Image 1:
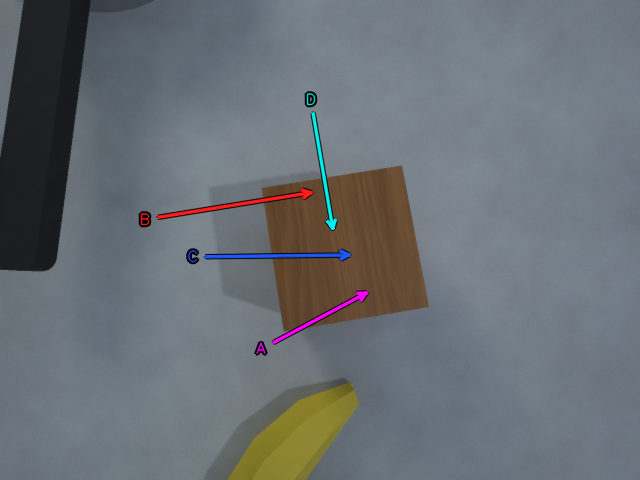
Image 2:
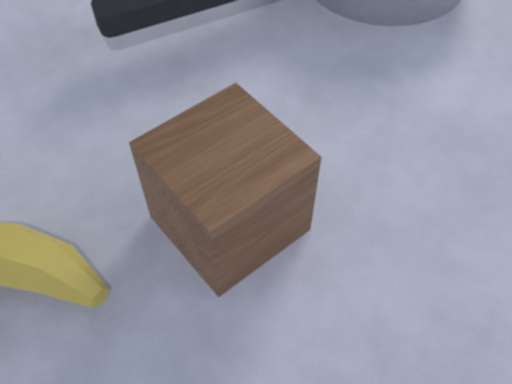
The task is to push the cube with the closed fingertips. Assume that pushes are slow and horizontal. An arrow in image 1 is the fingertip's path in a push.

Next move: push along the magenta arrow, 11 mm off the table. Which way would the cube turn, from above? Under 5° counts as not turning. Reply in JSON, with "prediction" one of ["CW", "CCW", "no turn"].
{"prediction": "CCW"}
